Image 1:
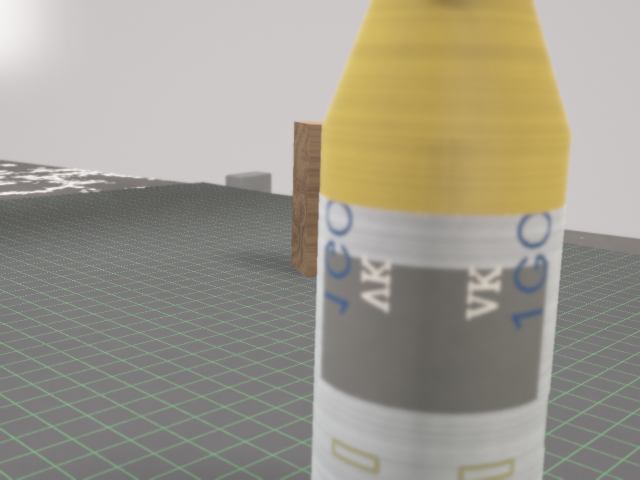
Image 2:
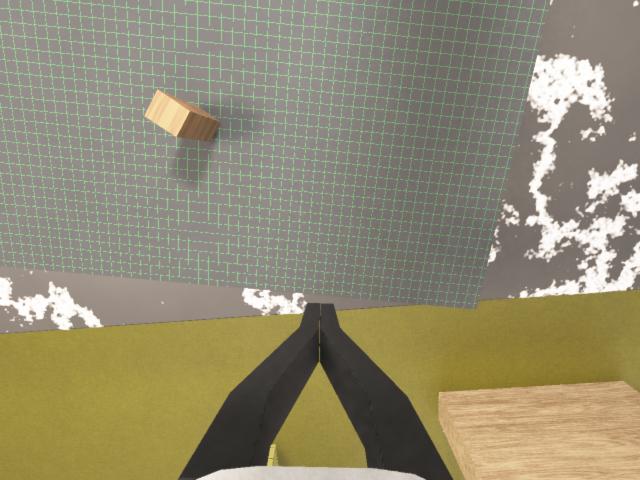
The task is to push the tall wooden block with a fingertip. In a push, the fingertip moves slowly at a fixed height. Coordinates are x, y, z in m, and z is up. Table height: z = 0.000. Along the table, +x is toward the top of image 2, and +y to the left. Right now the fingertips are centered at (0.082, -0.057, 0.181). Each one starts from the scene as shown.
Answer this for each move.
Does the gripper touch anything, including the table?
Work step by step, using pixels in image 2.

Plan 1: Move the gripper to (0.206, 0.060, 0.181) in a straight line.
Path of the gripper's tip: (319, 318) to (14, 26)
Height above the table: 0.181 m to 0.181 m
Nothing is in the way.
Answer: No.

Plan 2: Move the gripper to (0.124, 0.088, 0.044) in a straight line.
Path of the gripper's tip: (319, 318) to (156, 197)
Height above the table: 0.181 m to 0.044 m
Nothing is in the way.
Answer: No.

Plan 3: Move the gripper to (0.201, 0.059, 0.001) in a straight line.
Path of the gripper's tip: (319, 318) to (198, 110)
Height above the table: 0.181 m to 0.001 m
After 0.190 m, a finger hits the tall wooden block at (183, 122).
Answer: Yes.
